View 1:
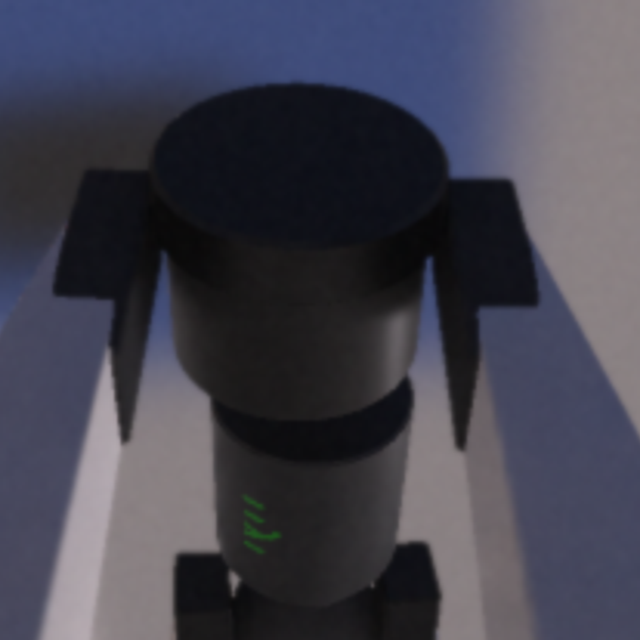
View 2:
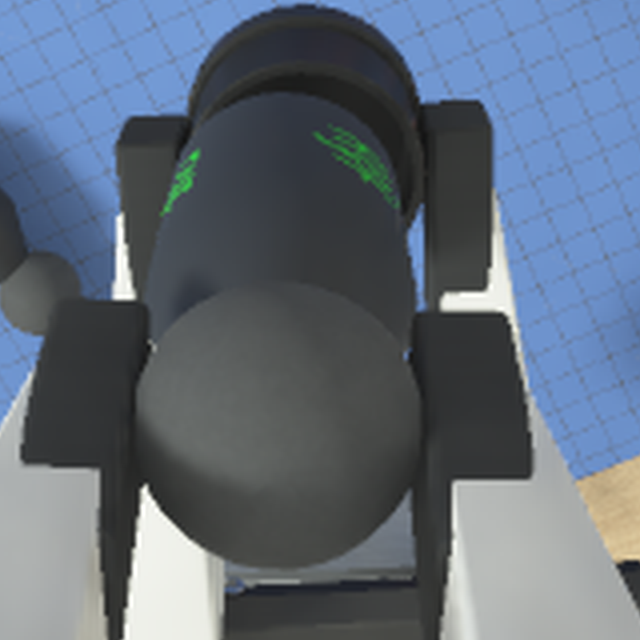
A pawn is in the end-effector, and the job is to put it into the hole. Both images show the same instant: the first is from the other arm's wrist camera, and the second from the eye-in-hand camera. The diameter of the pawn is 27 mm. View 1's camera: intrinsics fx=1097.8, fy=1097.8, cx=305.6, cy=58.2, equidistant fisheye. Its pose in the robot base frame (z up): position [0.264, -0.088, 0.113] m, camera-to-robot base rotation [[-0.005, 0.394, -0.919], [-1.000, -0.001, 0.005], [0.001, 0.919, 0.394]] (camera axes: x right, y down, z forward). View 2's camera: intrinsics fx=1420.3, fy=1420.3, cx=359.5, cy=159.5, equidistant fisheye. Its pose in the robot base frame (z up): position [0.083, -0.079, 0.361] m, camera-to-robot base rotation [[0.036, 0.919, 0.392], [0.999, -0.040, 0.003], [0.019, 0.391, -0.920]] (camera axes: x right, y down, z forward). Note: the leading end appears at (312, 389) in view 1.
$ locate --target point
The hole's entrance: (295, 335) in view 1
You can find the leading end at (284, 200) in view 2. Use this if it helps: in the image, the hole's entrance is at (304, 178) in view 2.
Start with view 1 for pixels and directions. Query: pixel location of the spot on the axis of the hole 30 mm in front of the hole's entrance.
(291, 488)
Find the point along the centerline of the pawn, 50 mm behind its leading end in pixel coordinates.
(304, 600)
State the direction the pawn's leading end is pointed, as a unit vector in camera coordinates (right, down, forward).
[0.02, -0.88, -0.47]
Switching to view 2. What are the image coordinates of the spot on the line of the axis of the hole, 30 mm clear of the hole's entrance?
(305, 271)
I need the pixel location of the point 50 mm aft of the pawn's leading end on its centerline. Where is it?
(278, 400)
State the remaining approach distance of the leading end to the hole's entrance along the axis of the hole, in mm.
10.7 mm
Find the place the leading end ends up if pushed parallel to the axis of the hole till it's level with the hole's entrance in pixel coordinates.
(285, 171)
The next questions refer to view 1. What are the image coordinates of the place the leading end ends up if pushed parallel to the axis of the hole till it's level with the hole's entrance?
(314, 329)
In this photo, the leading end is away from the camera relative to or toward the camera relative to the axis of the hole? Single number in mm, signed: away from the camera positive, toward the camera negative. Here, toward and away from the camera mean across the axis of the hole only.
1.1
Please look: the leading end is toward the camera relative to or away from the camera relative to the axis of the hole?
Away
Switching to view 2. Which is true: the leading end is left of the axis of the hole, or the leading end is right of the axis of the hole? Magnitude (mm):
Left, 2.5 mm
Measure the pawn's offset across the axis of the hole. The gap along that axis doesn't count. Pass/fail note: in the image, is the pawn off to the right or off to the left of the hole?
Off to the left
